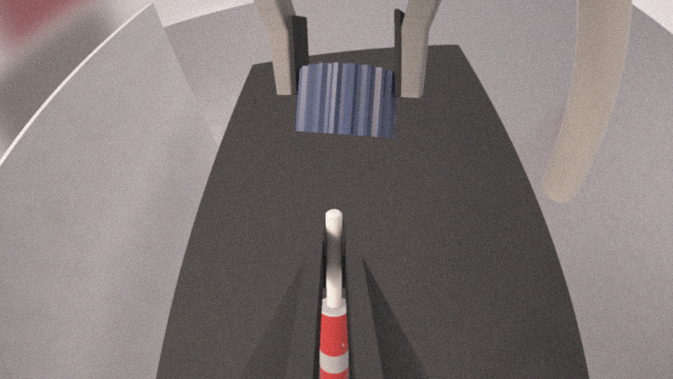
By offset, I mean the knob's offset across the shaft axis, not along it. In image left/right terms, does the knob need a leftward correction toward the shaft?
Yes
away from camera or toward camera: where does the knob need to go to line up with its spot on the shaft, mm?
away from camera, 1.7 mm
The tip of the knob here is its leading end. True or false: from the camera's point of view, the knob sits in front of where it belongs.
True
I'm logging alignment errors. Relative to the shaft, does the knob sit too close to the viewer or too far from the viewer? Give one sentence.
It sits too close to the viewer.
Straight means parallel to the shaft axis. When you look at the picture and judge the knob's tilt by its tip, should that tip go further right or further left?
The tip should go further right.
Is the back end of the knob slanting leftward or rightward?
It slants rightward.
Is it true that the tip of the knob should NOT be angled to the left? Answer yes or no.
yes
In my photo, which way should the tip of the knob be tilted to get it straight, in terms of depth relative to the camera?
Away from the camera
